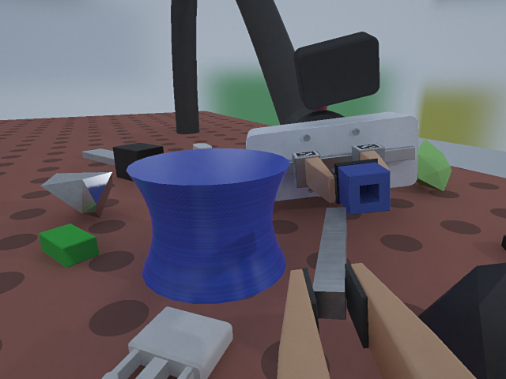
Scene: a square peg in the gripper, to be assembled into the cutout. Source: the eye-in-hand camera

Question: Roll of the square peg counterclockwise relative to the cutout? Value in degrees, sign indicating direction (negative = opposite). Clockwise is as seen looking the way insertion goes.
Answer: 0
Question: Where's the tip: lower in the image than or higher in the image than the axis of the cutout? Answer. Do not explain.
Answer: lower
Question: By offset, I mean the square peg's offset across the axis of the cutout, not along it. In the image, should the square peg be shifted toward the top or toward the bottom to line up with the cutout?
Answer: Toward the top
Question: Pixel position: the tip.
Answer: (336, 216)
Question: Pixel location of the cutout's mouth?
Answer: (369, 193)
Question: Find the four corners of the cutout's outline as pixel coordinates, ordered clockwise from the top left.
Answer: (359, 185), (379, 183), (379, 201), (360, 203)
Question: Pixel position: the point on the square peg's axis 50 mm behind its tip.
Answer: (331, 276)
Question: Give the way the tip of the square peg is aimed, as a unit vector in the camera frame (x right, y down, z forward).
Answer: [0.25, -0.30, 0.92]
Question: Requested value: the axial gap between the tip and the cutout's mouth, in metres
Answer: 0.0197 m
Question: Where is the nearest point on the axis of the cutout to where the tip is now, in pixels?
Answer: (384, 207)
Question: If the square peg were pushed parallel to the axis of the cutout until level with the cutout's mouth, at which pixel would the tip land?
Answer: (327, 201)
